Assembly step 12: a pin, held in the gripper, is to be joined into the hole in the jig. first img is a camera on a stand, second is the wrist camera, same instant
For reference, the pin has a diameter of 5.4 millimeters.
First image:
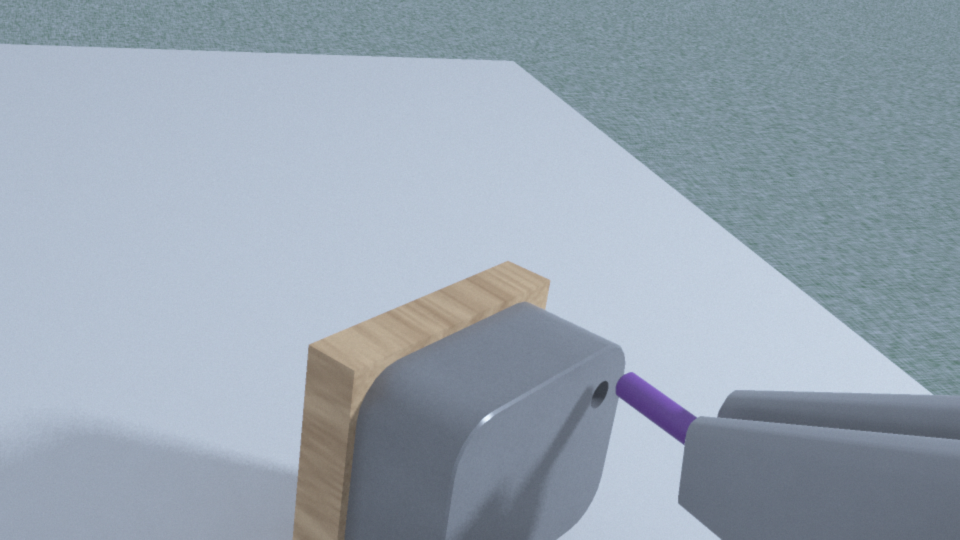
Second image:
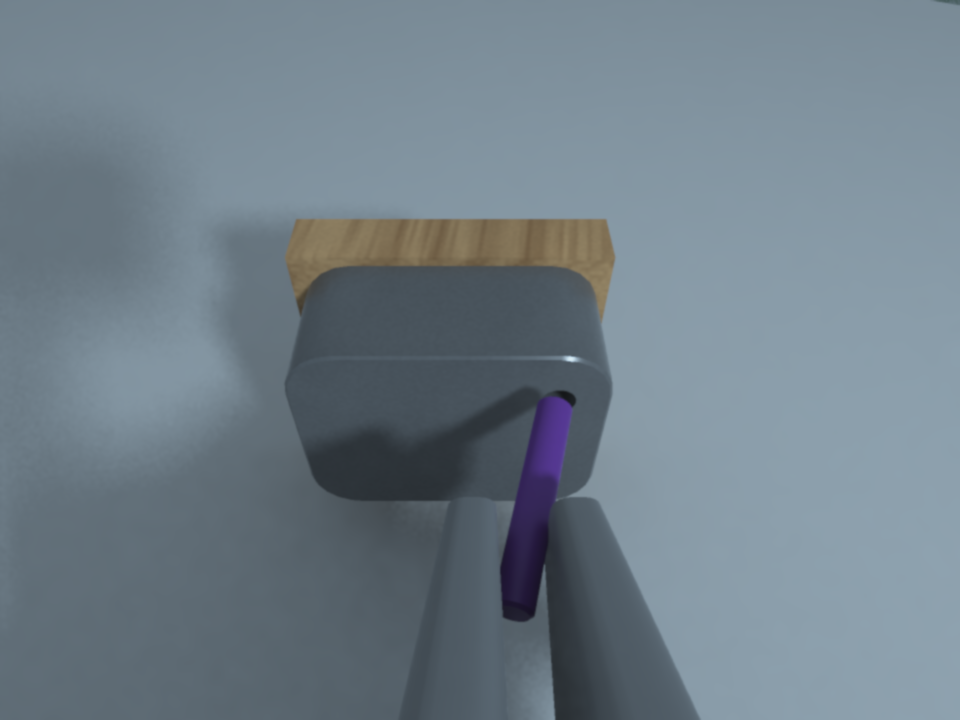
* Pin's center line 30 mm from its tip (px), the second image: (516, 594)
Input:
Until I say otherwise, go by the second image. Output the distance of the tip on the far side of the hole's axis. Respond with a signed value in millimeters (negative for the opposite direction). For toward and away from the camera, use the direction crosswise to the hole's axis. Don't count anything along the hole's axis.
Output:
-5.8
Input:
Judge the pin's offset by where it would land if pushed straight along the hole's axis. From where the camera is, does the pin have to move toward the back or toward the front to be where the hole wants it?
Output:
back
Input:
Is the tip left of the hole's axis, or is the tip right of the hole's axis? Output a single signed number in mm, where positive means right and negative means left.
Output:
-0.6
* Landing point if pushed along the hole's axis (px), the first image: (600, 371)
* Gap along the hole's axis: 5.2 mm
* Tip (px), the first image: (624, 383)
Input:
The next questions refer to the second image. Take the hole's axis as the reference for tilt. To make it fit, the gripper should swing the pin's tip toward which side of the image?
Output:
Left
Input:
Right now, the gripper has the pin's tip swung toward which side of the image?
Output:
Right
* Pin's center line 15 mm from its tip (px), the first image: (682, 425)
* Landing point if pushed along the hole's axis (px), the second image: (552, 379)
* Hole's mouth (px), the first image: (599, 394)
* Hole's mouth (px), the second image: (558, 401)
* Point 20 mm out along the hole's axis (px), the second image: (571, 511)
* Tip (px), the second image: (555, 405)
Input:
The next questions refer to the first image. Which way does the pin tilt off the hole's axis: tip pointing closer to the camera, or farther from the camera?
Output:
Farther
